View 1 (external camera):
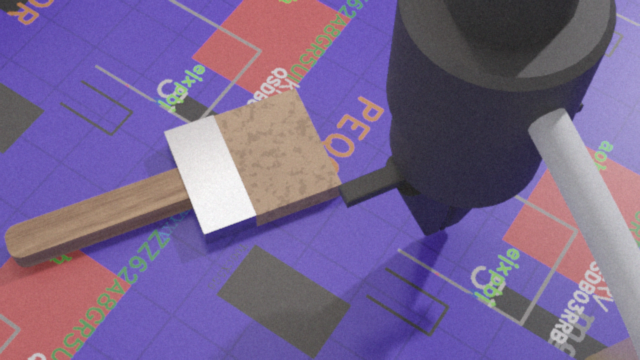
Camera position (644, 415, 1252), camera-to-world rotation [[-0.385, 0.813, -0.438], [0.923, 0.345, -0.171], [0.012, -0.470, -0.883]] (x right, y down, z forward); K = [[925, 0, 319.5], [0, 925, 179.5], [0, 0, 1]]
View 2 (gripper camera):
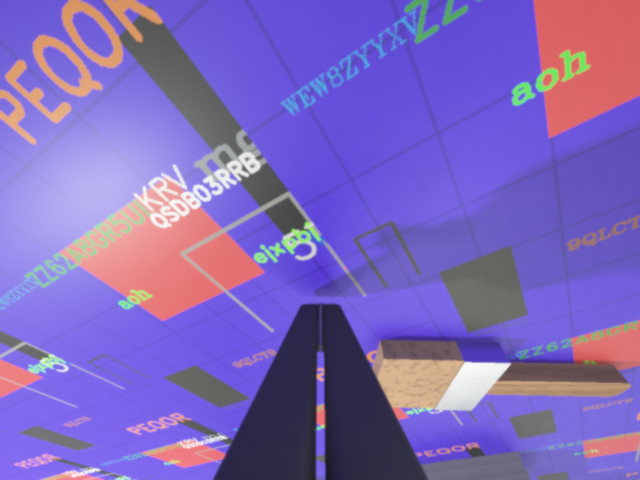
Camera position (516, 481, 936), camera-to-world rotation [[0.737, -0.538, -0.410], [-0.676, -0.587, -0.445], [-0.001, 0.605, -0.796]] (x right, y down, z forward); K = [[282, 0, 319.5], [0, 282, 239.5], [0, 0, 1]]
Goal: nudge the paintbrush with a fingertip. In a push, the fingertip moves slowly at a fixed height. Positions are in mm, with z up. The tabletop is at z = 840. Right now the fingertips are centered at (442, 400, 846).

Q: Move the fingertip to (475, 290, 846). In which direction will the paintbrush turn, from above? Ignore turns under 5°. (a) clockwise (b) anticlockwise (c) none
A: c
